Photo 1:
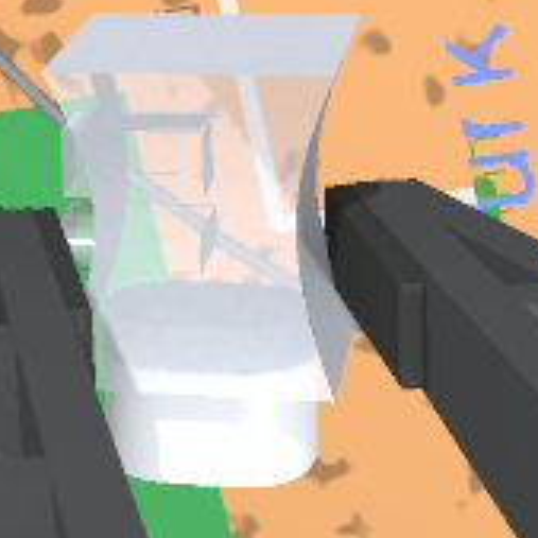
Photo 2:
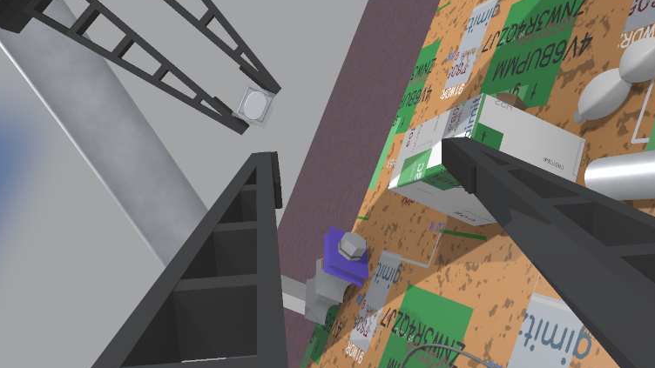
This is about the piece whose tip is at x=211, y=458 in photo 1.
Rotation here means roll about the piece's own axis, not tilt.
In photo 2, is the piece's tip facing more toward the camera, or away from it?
Toward

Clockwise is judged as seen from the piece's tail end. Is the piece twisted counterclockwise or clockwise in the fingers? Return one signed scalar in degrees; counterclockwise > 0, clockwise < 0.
-17

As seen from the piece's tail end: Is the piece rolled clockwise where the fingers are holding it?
Yes
